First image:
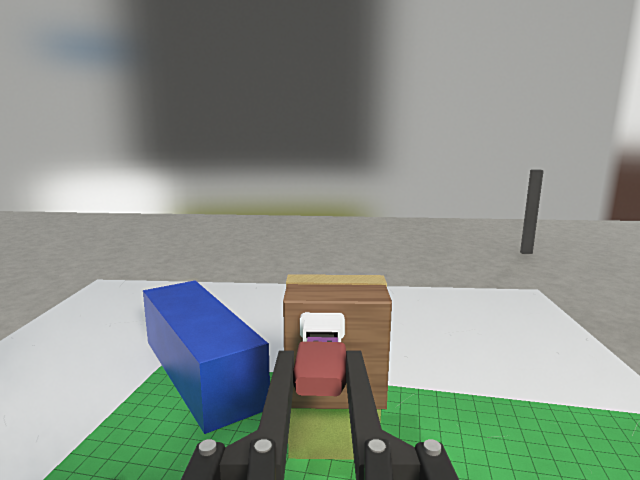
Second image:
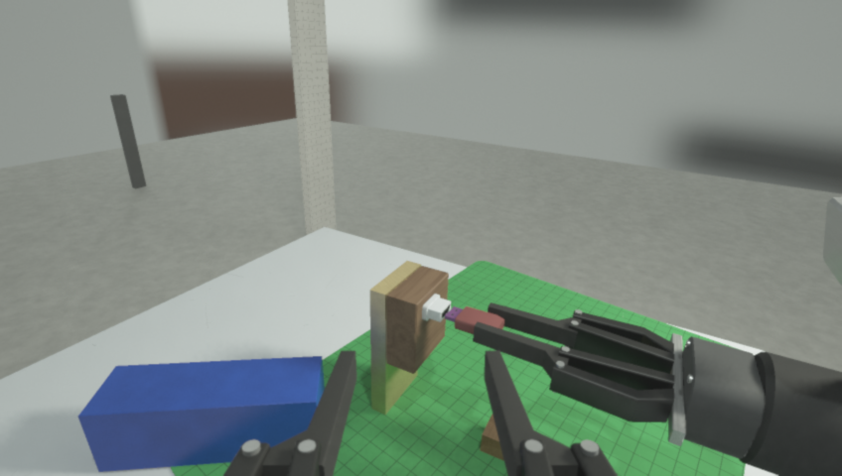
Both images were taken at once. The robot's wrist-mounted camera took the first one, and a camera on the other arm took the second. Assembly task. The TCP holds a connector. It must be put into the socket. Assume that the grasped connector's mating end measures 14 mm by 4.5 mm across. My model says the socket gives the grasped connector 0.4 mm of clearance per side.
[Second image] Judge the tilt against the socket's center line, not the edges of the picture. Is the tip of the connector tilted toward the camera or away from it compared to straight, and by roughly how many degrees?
Away from the camera, 3.0°

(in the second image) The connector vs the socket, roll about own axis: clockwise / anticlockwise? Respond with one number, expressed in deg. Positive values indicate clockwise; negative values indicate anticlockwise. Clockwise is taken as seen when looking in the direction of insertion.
-0.3

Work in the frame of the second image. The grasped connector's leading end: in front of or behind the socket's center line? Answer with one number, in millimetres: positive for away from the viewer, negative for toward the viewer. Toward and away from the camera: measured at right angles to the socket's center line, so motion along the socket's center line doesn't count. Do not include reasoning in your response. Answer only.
1
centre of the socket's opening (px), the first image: (322, 336)
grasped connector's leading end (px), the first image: (323, 341)
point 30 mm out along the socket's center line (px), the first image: (321, 371)
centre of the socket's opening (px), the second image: (445, 311)
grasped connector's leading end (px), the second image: (449, 313)
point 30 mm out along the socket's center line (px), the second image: (485, 324)
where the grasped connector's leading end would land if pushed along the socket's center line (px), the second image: (445, 312)
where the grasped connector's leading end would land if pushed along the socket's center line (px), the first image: (323, 339)

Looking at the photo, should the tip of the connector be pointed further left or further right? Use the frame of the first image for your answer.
It should be pointed further left.

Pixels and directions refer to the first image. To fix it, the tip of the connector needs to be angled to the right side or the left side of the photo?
It needs to be angled to the left side.
